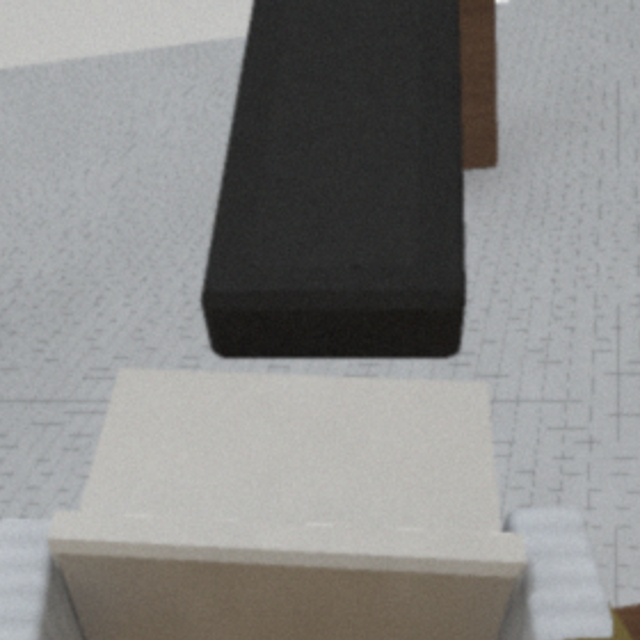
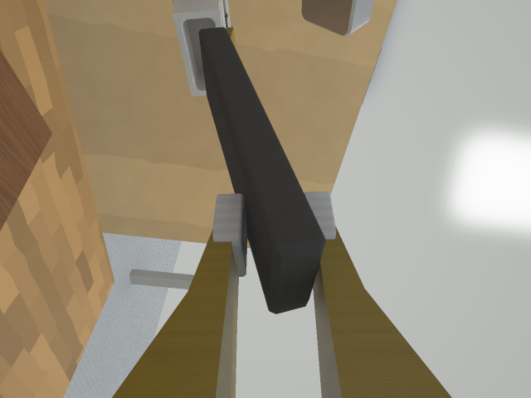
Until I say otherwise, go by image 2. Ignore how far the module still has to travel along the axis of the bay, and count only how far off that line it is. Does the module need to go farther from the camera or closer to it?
Farther from the camera, by 3.2 mm.
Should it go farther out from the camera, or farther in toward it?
Farther out from the camera, 3.2 mm.
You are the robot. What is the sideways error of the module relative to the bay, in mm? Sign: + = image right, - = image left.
+4.4 mm
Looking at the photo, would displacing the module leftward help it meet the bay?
Yes
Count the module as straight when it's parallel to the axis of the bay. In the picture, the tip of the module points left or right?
left
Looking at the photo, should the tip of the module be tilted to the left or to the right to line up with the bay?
To the right.
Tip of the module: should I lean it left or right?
Right.
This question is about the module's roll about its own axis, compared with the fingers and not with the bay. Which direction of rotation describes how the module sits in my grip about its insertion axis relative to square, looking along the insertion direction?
Clockwise
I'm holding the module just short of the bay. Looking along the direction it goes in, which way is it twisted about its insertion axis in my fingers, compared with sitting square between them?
Clockwise
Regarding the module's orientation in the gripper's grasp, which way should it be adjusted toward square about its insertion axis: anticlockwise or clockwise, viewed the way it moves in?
Anticlockwise
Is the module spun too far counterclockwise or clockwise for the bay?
Clockwise
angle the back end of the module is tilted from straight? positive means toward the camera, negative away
+2°
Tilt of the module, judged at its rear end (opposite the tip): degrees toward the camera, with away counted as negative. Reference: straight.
2°
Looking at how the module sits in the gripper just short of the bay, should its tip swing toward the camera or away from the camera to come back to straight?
Its tip should swing 2° toward the camera.
